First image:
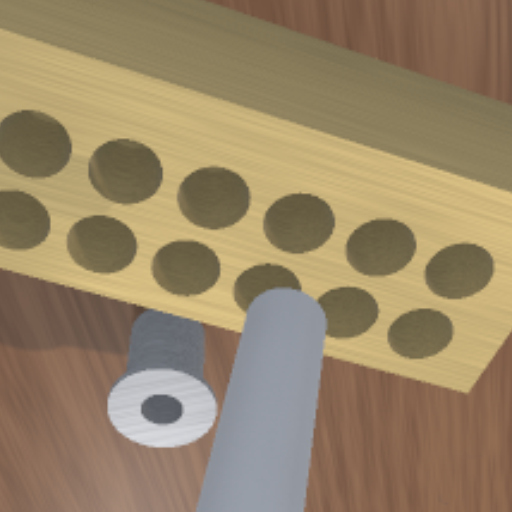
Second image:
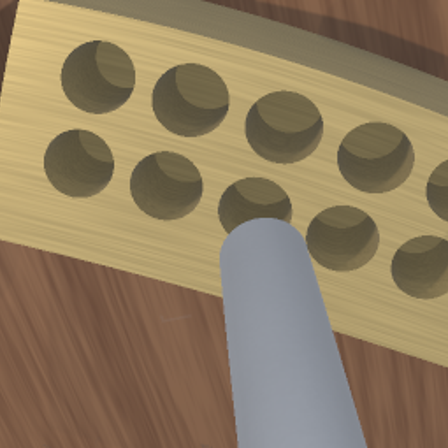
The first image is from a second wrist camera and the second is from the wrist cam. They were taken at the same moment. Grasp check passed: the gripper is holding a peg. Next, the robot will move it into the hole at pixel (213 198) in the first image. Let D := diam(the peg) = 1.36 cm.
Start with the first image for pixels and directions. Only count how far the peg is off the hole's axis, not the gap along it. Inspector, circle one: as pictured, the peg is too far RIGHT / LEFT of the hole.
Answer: Right

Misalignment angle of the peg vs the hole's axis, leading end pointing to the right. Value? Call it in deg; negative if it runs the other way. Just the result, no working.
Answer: 9

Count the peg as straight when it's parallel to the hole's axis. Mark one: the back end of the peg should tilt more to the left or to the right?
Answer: right

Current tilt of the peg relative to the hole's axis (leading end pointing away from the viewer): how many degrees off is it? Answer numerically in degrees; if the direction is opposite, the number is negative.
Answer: 4

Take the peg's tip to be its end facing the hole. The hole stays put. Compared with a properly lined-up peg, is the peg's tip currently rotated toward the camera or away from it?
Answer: The tip is rotated 4° away from the camera.

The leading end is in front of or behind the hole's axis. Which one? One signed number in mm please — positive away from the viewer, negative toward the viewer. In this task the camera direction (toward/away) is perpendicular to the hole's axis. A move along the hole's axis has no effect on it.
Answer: 8.8
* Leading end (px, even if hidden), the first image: (286, 317)
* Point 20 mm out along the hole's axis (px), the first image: (212, 260)
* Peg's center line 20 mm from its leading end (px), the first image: (272, 393)
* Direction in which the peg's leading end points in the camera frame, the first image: [0.17, -0.52, 0.84]
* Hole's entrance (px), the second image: (342, 239)
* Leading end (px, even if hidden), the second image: (263, 253)
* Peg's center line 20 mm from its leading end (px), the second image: (276, 322)
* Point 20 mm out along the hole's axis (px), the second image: (343, 285)
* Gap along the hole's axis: 25.4 mm
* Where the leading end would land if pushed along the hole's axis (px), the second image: (274, 198)
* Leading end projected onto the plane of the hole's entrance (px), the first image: (279, 234)
